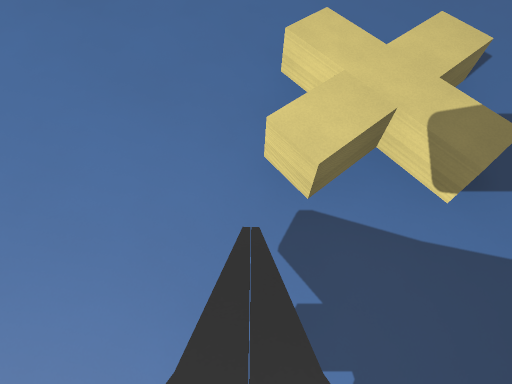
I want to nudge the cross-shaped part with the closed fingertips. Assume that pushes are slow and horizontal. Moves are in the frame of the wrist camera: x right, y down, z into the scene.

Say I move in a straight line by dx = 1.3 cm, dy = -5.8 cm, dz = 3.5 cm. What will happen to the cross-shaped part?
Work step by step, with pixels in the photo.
The push goes from (250, 244) to (280, 100).
In the photo, it goes mostly up.
The center of mass is at (381, 95). Projected to the push's height, it's at (387, 82).
The push's line passes left of the center of mass.
Pushing up, left of the center of mass, turns it clockwise.
Answer: It slides, and turns clockwise by about 15° (seen from above).

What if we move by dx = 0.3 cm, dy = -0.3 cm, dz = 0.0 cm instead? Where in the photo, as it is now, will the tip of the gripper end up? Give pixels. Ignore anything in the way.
(261, 235)
